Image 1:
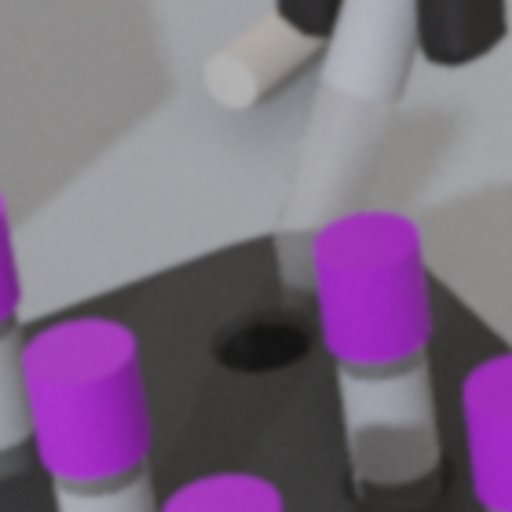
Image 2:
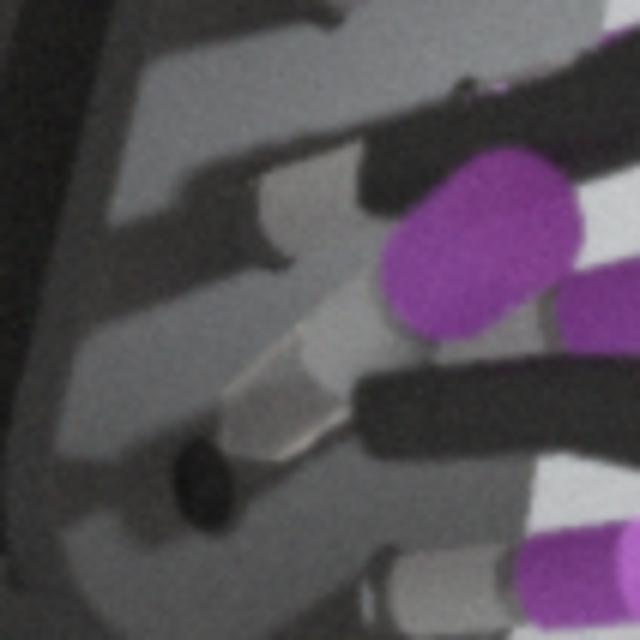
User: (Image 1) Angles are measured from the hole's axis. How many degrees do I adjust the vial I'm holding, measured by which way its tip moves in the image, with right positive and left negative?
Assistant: 24°

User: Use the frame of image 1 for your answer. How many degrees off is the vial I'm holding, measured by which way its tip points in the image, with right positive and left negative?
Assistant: -24°

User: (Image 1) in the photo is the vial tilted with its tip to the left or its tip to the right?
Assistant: left

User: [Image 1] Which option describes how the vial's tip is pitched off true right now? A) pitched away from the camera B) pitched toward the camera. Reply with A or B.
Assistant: B

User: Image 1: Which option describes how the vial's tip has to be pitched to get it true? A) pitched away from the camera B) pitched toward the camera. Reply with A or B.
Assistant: A

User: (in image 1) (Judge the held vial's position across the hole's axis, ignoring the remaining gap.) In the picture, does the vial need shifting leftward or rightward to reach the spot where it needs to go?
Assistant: It needs shifting leftward.

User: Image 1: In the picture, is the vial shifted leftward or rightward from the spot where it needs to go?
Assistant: It's shifted rightward.

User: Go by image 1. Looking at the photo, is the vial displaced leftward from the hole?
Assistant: No
